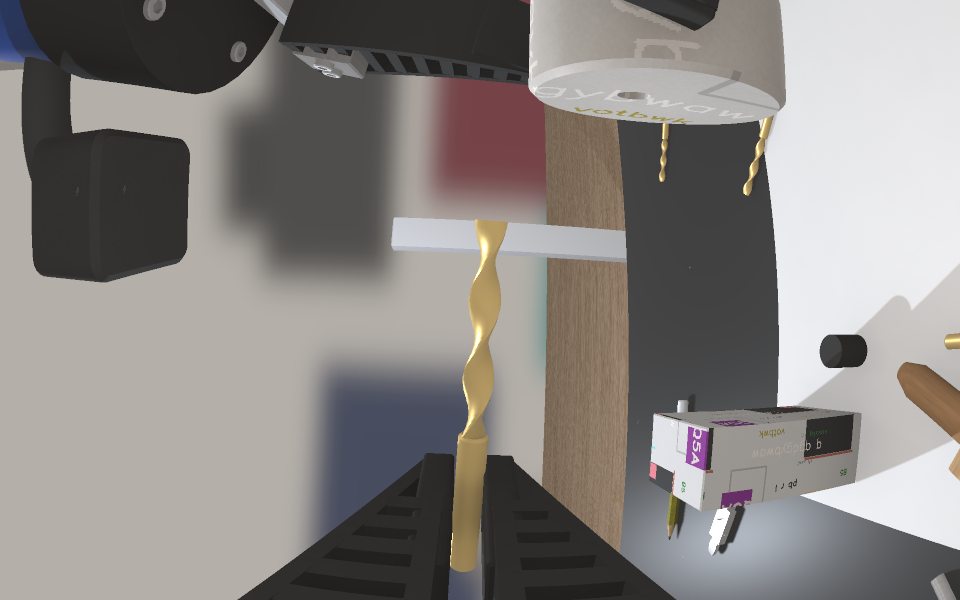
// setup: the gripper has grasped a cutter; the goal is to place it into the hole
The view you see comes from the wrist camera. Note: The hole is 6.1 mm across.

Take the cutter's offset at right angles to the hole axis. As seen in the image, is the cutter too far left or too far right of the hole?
Too far left

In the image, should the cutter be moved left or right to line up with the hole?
Right

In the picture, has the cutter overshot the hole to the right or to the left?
It has overshot to the left.

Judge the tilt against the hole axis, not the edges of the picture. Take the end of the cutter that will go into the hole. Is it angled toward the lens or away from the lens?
Away from the lens

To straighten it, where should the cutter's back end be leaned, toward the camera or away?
It should be leaned away from the camera.

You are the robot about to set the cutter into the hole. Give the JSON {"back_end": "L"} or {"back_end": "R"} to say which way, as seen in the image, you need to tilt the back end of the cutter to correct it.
{"back_end": "R"}

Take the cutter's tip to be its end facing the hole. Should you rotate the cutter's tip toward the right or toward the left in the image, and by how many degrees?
Toward the left, 2°
